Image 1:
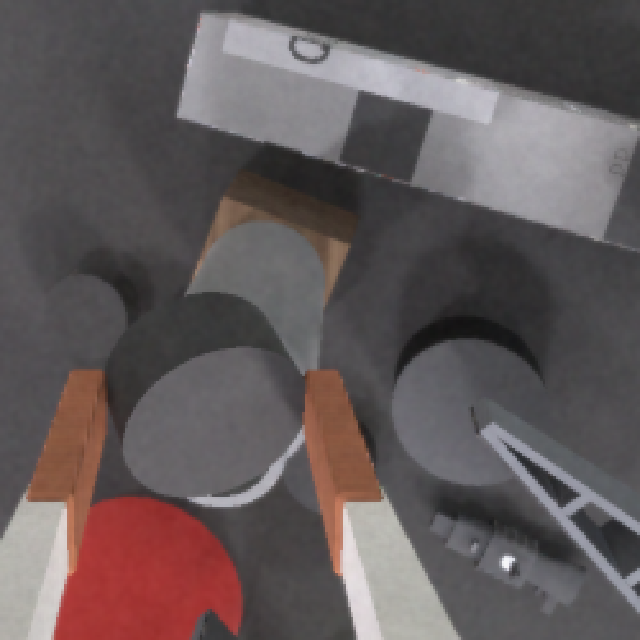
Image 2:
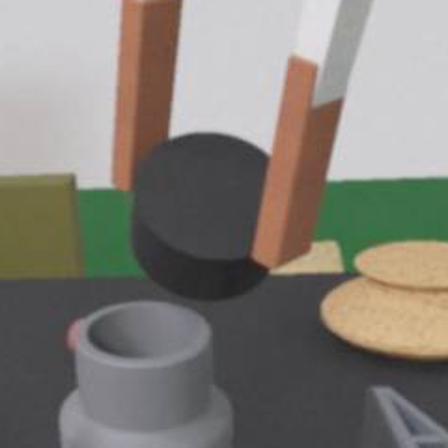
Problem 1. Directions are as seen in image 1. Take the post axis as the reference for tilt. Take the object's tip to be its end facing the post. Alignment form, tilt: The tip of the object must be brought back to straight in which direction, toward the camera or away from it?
The tip must be brought back 10° away from the camera.
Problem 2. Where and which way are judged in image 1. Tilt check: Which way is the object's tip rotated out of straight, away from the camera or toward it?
The tip is rotated 10° toward the camera.
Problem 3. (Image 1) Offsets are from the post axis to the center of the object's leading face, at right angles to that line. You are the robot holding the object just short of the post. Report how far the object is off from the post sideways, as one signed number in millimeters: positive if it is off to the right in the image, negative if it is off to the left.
-8.5 mm
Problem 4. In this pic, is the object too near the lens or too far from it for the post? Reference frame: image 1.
Too near
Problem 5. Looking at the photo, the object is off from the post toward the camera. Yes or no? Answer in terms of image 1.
Yes
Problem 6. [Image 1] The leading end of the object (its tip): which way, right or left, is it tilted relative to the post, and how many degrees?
Left, 31°
